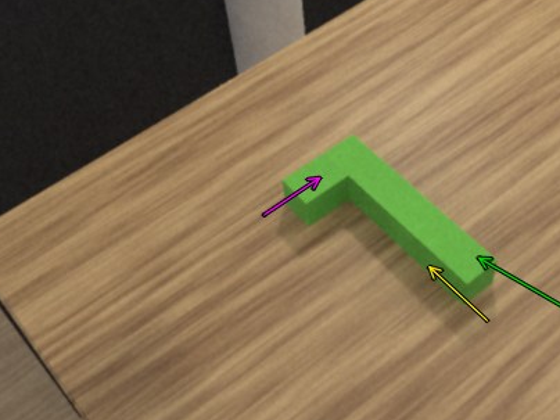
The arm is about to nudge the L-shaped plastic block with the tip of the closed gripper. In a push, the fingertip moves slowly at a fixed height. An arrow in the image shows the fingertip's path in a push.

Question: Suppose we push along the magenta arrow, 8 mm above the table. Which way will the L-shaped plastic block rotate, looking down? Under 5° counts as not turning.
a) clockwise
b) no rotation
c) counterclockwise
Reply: a
